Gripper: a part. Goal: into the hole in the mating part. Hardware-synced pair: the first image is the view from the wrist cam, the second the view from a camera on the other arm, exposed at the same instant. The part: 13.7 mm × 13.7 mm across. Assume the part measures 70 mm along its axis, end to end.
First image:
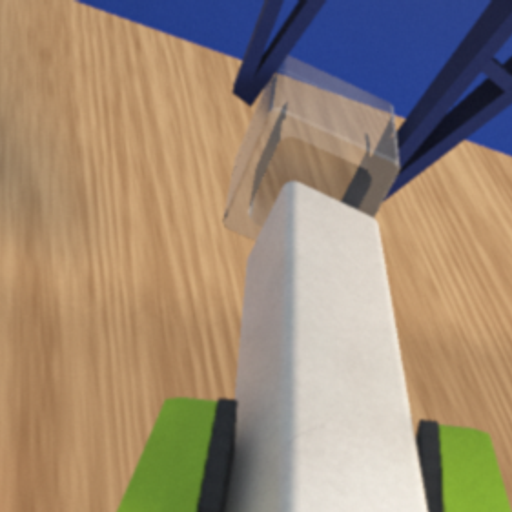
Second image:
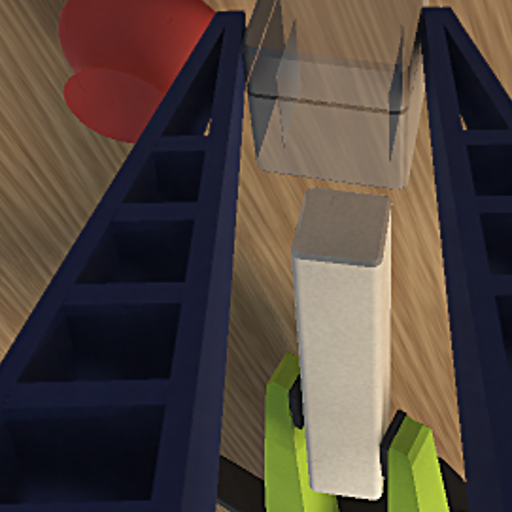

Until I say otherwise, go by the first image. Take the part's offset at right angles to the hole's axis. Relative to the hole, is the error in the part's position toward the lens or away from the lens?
Toward the lens
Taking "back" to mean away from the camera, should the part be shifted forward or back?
back
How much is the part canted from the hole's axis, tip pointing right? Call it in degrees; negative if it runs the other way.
-2
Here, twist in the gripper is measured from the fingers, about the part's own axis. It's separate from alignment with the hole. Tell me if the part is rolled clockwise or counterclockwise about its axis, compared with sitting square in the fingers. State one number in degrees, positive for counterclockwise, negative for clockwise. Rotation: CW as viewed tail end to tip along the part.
-21
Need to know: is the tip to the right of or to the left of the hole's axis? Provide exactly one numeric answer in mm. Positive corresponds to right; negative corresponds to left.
+1
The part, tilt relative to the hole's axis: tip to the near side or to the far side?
far side
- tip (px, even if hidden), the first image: (312, 242)
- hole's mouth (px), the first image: (309, 196)
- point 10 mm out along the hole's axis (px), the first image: (307, 227)
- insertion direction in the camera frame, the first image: [0.01, -0.63, 0.77]
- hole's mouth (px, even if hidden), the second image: (344, 122)
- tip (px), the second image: (342, 223)
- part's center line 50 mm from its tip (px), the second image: (348, 404)
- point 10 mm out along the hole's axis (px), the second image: (346, 166)
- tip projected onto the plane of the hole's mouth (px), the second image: (337, 138)
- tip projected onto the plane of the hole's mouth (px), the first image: (315, 178)
